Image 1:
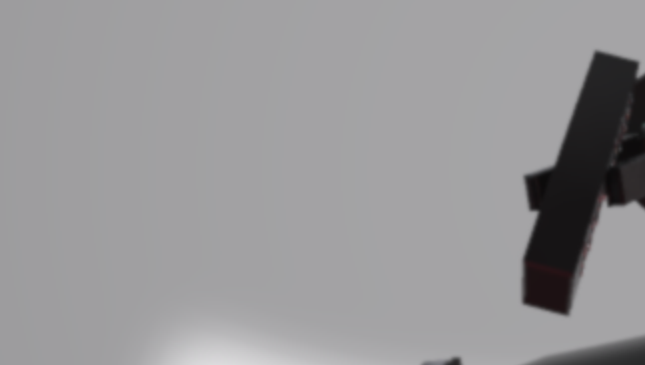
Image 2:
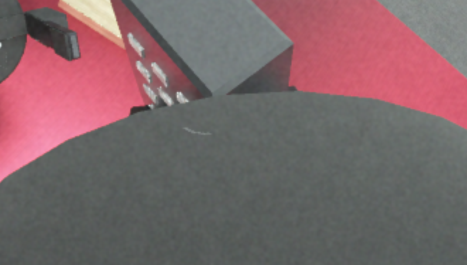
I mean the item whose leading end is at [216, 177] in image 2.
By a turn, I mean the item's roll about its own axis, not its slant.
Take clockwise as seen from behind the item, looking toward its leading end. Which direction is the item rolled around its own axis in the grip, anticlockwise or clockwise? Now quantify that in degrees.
Anticlockwise, 31°
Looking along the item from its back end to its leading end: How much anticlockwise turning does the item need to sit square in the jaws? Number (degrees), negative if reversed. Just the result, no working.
-31
